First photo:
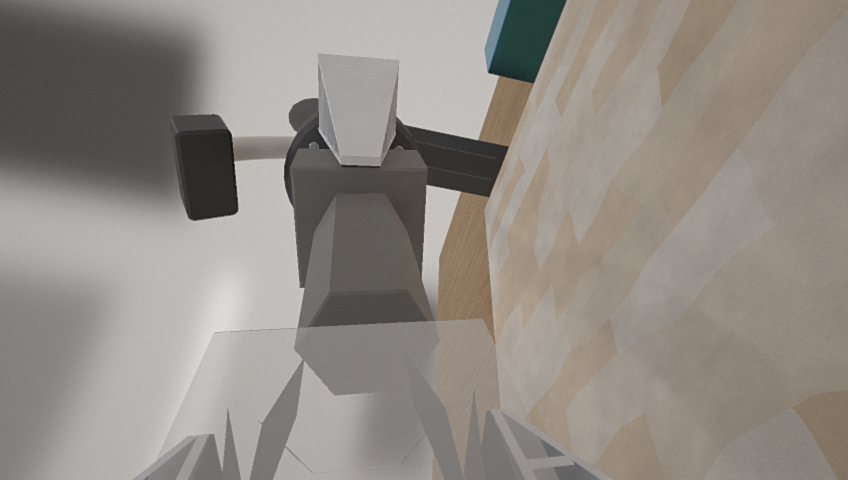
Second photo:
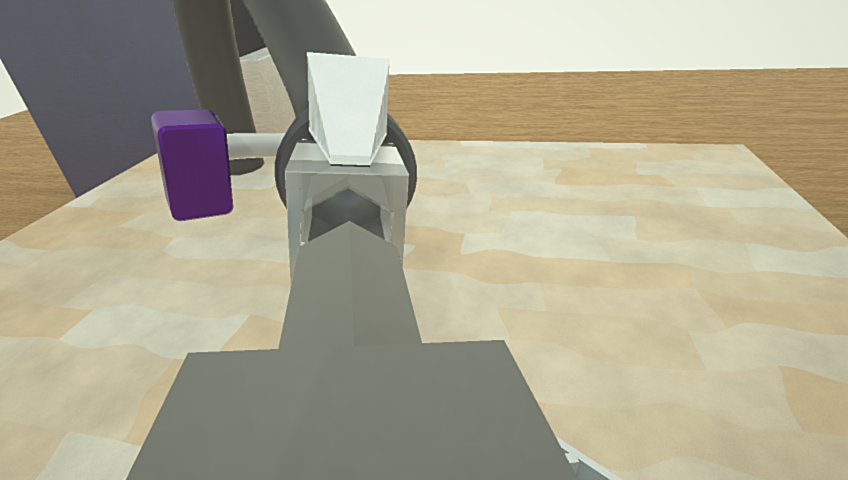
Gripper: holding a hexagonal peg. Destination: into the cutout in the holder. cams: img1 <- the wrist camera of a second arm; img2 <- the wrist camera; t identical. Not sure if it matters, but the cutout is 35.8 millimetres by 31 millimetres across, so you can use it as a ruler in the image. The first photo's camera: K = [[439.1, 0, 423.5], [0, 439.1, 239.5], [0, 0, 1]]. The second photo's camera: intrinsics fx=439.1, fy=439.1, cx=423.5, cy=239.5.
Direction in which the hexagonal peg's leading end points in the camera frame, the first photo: [0.15, 0.42, -0.90]
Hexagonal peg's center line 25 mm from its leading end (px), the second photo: (350, 313)
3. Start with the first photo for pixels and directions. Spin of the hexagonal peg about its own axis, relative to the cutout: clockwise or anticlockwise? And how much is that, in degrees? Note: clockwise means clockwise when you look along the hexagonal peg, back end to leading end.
0°
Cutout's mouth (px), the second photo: (347, 235)
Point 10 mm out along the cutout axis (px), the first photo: (355, 376)
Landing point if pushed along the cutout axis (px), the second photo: (348, 244)
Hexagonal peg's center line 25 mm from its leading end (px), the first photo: (365, 292)
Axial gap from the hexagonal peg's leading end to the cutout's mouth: 20.4 mm
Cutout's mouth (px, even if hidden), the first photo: (356, 411)
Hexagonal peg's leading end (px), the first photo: (369, 346)
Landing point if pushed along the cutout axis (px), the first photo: (373, 410)
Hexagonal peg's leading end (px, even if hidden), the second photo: (348, 270)
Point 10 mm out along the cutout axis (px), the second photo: (348, 247)
